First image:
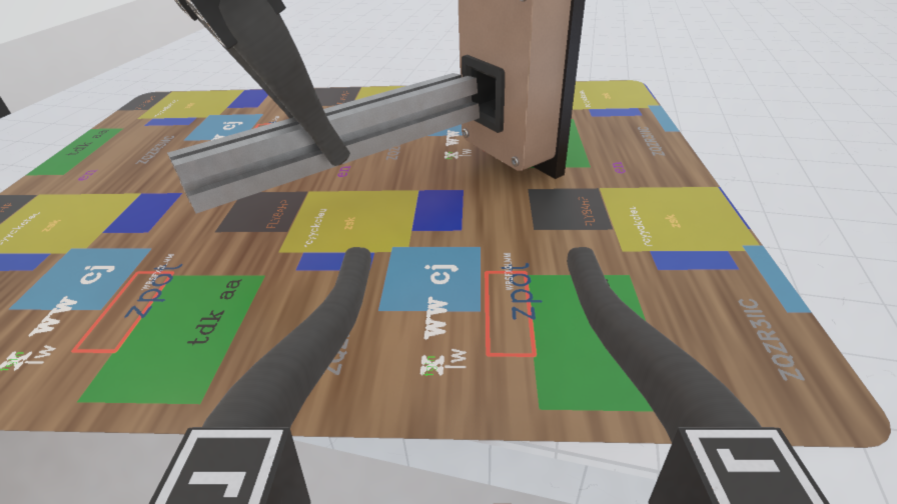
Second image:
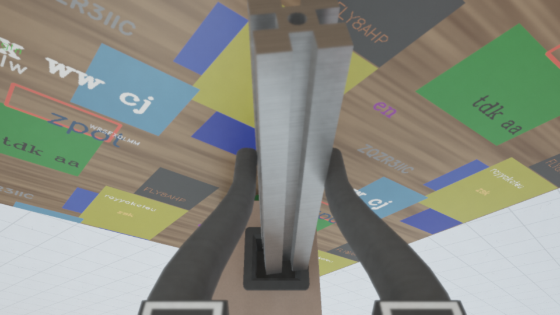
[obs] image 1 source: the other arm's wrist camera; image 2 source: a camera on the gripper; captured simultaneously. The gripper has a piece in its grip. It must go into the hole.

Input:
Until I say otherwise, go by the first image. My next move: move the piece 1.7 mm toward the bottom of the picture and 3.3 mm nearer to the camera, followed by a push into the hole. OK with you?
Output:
Not yet. Twist the piece 7.6 degrees clockwise, as seen from its back end. Then make that move, and guide it straight in.

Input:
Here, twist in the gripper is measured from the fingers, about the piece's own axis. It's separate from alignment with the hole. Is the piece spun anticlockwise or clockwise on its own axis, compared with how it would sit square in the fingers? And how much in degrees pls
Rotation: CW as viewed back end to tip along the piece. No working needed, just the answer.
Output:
7.6 degrees anticlockwise

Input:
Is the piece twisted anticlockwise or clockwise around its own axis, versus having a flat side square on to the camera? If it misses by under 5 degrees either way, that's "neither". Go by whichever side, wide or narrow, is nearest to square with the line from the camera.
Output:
Clockwise
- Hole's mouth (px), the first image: (480, 94)
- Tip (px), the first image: (466, 95)
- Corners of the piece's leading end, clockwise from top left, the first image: (453, 72), (476, 77), (479, 118), (457, 111)
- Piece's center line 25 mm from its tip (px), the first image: (425, 107)
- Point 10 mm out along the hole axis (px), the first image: (464, 99)
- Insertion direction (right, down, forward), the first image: [0.82, -0.38, 0.42]
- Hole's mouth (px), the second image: (276, 256)
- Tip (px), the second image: (283, 252)
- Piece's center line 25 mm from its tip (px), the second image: (285, 231)
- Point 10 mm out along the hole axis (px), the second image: (276, 249)
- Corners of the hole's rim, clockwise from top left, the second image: (256, 237), (296, 237), (297, 277), (255, 277)
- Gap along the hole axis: 6.3 mm
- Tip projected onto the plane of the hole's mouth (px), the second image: (283, 256)
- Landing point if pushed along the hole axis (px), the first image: (476, 92)
